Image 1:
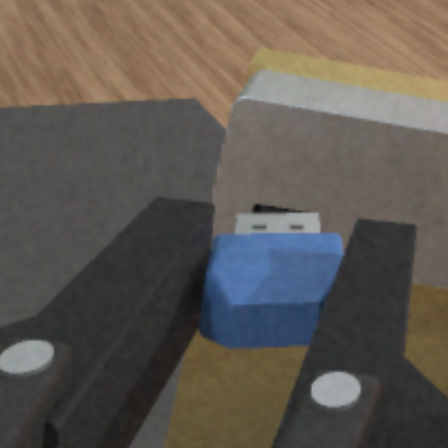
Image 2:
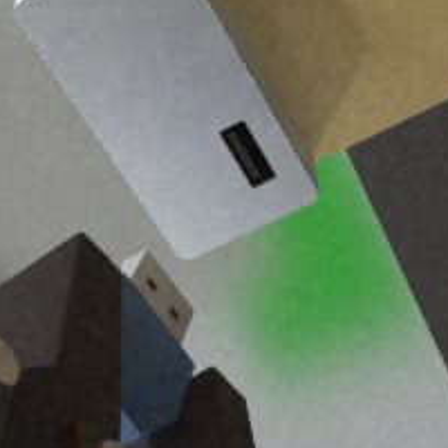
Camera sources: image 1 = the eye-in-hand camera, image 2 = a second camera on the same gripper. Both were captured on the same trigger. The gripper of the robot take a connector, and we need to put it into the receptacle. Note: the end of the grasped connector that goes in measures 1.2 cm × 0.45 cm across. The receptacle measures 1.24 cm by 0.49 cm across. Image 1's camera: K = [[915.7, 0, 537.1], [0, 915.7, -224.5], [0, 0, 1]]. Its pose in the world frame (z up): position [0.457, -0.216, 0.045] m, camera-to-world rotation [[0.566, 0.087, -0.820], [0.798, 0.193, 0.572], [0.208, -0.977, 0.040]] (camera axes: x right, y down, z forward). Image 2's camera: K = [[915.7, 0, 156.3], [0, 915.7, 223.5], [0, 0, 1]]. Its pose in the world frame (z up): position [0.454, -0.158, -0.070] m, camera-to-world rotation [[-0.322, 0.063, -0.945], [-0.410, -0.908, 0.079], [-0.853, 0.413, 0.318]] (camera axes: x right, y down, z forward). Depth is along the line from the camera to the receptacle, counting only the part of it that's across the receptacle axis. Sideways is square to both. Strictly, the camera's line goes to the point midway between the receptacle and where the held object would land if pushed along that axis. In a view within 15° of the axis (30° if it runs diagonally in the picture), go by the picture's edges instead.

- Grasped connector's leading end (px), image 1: (276, 228)
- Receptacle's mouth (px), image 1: (284, 221)
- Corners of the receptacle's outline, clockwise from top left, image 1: (253, 203), (321, 214), (315, 240), (247, 229)
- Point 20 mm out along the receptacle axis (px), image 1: (263, 279)
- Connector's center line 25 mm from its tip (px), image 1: (273, 306)
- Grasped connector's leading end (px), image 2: (159, 286)
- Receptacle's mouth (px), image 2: (248, 154)
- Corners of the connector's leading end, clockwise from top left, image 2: (123, 260), (147, 247), (195, 311), (171, 323)
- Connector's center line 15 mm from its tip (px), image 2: (132, 341)
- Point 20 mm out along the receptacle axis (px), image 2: (248, 211)
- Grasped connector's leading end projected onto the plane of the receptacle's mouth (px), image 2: (173, 184)
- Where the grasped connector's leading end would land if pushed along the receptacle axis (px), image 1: (307, 146)
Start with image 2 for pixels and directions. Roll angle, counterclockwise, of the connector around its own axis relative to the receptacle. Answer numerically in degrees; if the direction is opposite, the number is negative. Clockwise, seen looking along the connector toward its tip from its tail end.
6
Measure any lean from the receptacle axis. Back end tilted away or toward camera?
toward
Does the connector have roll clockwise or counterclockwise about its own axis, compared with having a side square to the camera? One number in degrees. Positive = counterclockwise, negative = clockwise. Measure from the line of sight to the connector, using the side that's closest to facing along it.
-31
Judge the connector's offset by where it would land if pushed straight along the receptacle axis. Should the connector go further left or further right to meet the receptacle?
right
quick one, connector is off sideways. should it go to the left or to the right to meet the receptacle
to the right
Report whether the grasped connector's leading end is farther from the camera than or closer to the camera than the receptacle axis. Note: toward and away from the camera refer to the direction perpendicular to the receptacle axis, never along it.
Farther
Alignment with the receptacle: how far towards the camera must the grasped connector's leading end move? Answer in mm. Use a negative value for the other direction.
6.7
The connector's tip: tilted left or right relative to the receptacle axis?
Right
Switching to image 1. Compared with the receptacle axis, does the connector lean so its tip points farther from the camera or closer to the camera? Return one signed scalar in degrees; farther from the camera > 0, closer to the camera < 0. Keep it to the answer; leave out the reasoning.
7
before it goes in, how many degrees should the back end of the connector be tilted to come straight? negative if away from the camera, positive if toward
-7°
